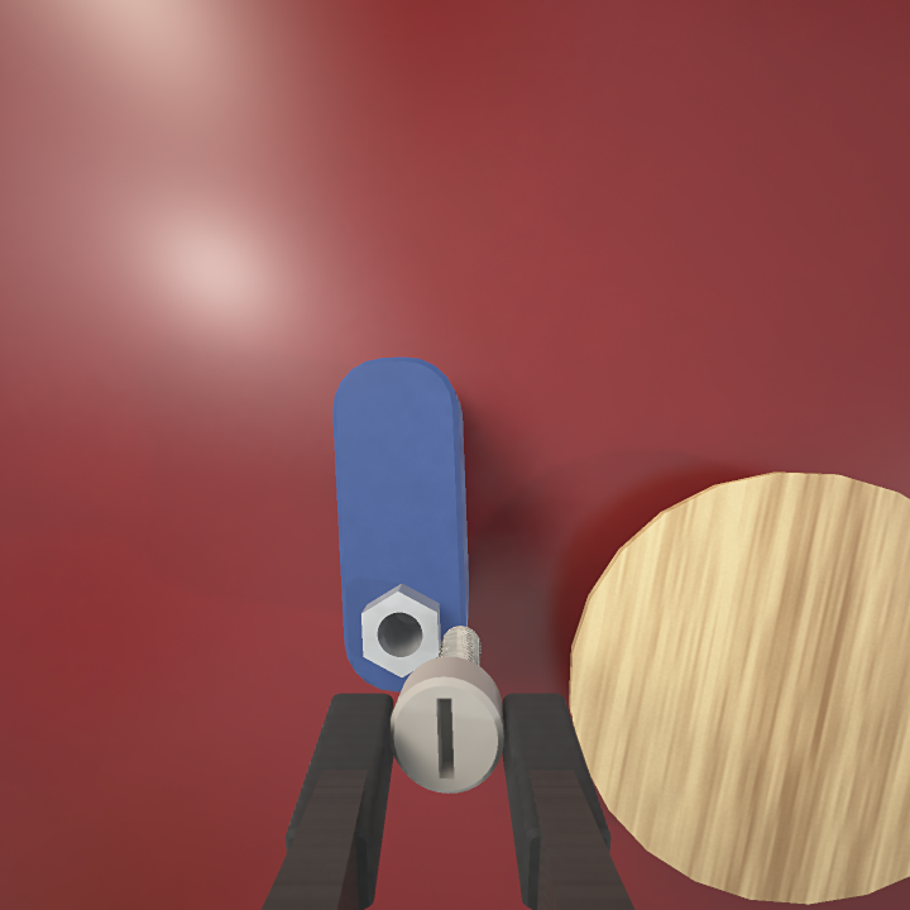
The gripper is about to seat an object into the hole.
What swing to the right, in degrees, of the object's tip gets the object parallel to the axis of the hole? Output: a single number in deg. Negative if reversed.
-3
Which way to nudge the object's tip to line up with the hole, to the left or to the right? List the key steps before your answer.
Tip at (461, 644), hole at (399, 634)
Gap along the axis ≈ 3.0 mm
Pushed straight in, it lands at (461, 638)
Its miss has a component of 61.1 px to the right
Scale that way ≈ 4.89 px/mm
Offset = 61.1 / 4.89 = 12.5 mm
Answer: Left
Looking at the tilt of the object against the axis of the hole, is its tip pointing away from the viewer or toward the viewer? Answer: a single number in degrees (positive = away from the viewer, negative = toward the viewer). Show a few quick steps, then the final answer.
Tip at (461, 644)
30 mm back along its center line: (447, 724)
If it were straight, that would be at (455, 737)
The difference has a component of 11.3 px toward the viewer
At about 7.05 px/mm, that's 11.3 / 7.05 = 1.6 mm
Its tail end leans asin(1.6 / 30) = 3° that way, so its tip points away from the viewer
Answer: 3
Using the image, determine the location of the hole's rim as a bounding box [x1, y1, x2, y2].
[377, 612, 422, 657]
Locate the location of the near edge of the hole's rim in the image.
(404, 613)
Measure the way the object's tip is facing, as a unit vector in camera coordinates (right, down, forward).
[0.09, 0.01, 1.00]
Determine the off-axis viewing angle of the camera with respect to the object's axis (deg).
20
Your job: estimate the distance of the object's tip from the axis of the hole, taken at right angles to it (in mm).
12.7
